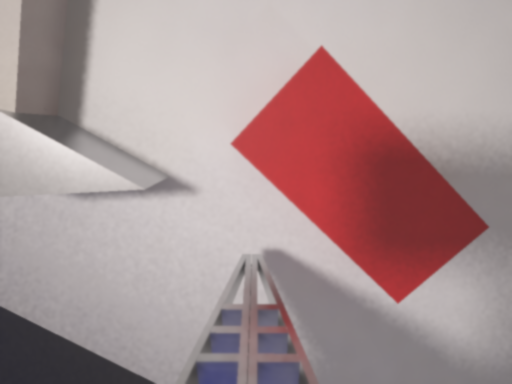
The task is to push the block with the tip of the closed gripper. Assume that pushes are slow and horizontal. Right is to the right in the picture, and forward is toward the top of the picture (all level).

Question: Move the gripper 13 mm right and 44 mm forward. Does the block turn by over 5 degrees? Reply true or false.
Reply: true

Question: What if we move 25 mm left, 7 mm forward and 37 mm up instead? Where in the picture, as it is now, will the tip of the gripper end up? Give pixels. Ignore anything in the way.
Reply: (134, 303)

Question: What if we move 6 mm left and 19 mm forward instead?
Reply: (234, 207)

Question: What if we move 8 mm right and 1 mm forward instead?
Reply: (274, 257)

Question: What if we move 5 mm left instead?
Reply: (238, 259)
